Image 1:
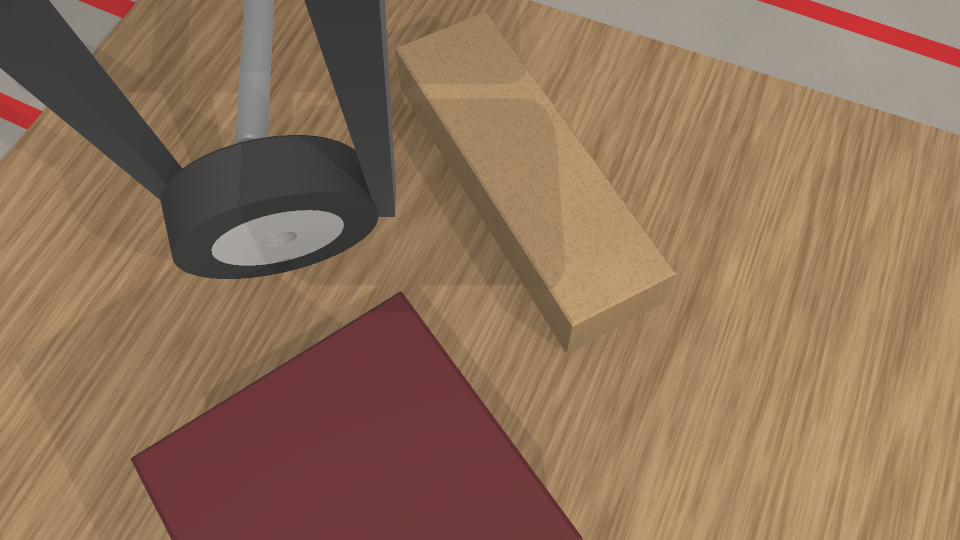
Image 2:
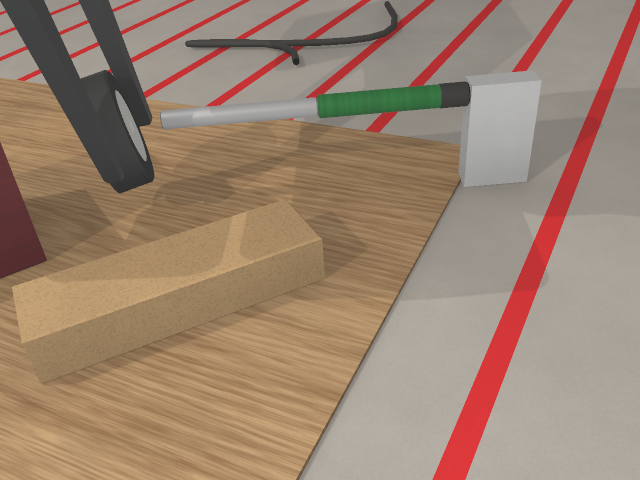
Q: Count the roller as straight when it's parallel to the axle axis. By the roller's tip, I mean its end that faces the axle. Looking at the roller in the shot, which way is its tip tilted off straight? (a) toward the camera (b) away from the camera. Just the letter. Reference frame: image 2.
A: b

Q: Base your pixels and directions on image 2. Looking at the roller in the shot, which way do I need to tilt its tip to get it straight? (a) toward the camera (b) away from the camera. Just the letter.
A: a

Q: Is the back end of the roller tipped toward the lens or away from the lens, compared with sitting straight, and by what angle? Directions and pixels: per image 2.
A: Toward the lens, 7°

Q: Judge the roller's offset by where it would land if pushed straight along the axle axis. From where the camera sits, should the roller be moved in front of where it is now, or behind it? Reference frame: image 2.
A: behind

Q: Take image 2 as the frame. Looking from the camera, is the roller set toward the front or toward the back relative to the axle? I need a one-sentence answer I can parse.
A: It is set toward the front.

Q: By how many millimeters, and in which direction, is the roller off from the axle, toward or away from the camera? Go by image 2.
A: 3.6 mm toward the camera

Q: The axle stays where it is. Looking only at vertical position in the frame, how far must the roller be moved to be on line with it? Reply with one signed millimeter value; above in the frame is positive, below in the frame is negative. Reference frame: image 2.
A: +1.3 mm

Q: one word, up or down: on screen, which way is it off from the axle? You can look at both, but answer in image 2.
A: down

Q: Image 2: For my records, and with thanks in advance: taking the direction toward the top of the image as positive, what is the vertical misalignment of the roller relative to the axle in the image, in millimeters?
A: -1.3 mm

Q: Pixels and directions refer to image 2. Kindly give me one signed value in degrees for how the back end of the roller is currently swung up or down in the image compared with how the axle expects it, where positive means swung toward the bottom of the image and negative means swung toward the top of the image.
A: +15°

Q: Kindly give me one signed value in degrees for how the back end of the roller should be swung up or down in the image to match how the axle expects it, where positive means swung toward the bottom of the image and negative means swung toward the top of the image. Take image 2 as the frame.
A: -15°

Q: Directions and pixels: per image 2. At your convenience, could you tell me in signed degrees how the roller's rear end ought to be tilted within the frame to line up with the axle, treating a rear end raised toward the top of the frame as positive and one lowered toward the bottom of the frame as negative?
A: +15°
